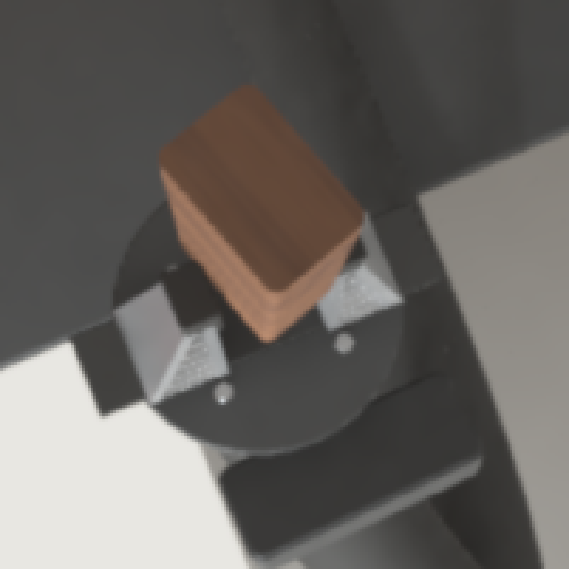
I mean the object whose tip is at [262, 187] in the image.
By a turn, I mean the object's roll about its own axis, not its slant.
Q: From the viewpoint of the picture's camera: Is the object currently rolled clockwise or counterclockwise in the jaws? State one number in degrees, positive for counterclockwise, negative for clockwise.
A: 18
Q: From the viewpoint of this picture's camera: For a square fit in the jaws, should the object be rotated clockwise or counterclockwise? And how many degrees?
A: 18° clockwise
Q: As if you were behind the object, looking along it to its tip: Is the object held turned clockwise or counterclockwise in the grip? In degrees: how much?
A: 18° clockwise
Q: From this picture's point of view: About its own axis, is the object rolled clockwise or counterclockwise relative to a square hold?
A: counterclockwise
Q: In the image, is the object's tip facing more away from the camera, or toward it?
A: toward
